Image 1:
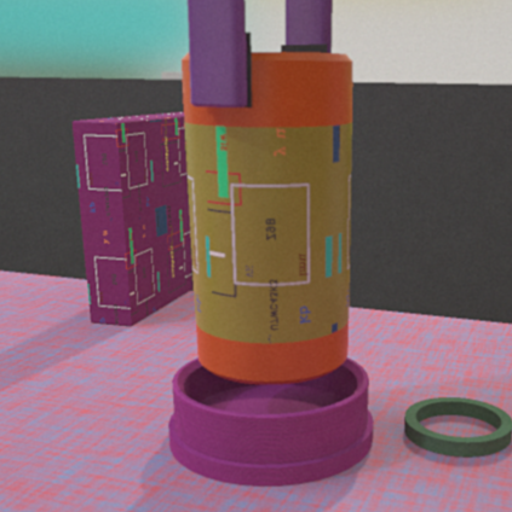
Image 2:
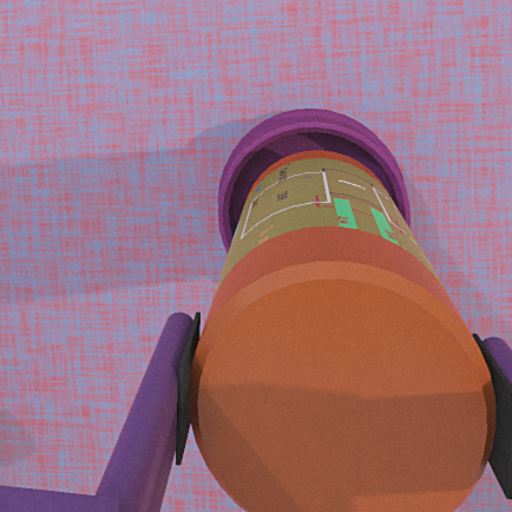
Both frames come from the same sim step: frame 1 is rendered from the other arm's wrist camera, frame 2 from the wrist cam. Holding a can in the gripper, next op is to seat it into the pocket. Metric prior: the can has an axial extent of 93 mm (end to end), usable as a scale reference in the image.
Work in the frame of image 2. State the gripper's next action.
It's lined up and straight, so guide it straight in.
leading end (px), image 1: [273, 357]
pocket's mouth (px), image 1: [271, 375]
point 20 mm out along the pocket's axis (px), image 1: [270, 317]
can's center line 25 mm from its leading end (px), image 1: [272, 284]
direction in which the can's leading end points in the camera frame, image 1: [-0.01, 0.94, 0.34]
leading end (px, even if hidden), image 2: [317, 223]
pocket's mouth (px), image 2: [312, 217]
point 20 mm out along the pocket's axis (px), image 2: [315, 238]
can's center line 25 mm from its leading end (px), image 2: [320, 252]
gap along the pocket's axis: 6 mm
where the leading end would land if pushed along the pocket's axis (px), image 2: [317, 217]
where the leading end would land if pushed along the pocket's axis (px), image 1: [273, 374]
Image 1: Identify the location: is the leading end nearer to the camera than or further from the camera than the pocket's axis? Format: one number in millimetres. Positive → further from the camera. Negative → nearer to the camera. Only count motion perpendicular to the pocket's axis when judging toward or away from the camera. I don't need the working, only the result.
1
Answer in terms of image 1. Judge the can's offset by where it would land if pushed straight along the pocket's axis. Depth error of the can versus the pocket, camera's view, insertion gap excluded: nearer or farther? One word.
farther
